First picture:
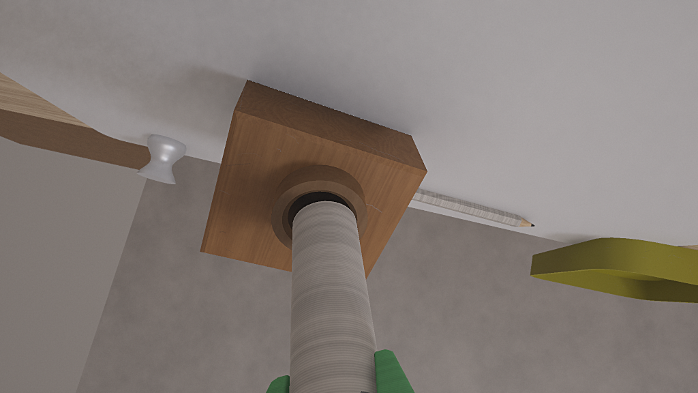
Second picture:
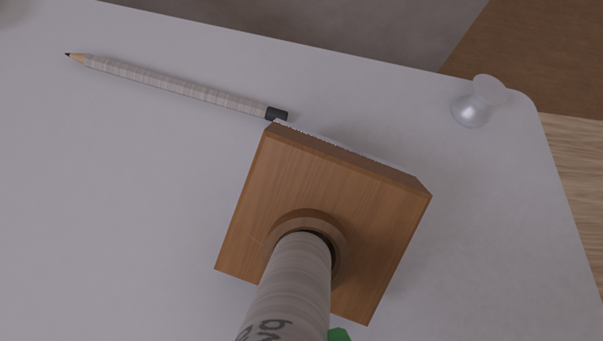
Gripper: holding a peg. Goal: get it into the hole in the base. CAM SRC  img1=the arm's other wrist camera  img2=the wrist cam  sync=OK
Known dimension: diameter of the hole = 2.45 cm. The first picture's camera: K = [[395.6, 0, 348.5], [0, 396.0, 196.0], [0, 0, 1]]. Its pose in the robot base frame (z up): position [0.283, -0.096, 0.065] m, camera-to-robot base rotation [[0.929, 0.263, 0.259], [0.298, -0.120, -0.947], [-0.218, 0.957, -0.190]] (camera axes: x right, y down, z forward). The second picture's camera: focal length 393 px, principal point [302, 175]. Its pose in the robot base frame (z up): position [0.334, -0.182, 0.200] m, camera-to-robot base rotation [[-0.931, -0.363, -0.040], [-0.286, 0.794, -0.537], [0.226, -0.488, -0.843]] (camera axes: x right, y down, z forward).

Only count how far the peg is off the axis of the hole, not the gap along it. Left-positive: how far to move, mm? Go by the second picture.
-2 mm
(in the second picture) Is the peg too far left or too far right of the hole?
left
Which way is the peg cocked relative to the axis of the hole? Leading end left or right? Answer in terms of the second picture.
right
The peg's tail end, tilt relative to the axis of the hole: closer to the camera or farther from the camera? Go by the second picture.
closer
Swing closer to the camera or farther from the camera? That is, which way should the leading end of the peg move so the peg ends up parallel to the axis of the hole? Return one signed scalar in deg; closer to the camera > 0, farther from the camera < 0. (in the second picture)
4.6
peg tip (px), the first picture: [324, 225]
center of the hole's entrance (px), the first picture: [319, 221]
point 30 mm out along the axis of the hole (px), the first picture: [320, 279]
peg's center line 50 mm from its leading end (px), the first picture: [333, 349]
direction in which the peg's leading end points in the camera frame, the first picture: [-0.10, -0.63, 0.77]
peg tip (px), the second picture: [301, 260]
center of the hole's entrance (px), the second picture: [306, 259]
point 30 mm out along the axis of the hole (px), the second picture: [302, 299]
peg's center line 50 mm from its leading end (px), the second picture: [286, 326]
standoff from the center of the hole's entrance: 0.002 m
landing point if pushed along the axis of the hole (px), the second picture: [302, 257]
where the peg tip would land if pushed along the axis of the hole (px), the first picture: [324, 222]
